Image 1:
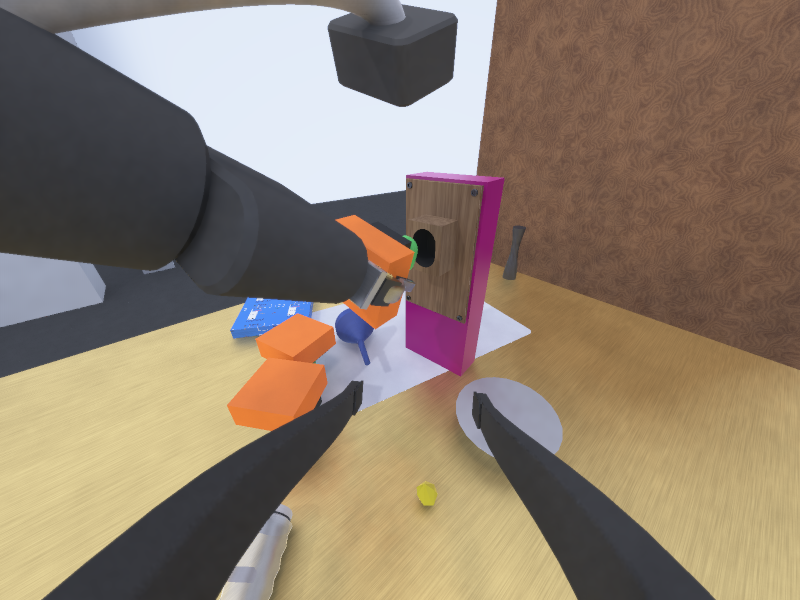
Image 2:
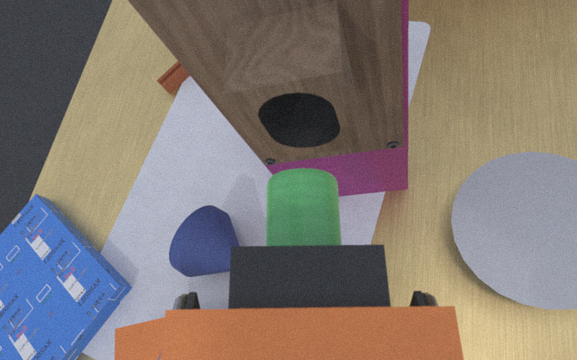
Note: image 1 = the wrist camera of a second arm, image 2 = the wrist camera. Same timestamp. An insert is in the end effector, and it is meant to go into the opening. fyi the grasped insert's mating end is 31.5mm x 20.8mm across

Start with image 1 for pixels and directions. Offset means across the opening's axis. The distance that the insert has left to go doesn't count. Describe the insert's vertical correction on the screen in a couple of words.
Move it down

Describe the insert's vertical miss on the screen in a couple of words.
Too far up

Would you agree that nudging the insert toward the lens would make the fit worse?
Yes

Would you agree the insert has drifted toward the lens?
Yes

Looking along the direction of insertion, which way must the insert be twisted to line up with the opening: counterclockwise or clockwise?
counterclockwise

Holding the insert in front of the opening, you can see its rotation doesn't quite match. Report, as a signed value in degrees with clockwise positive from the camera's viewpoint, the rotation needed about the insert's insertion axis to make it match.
-16 degrees
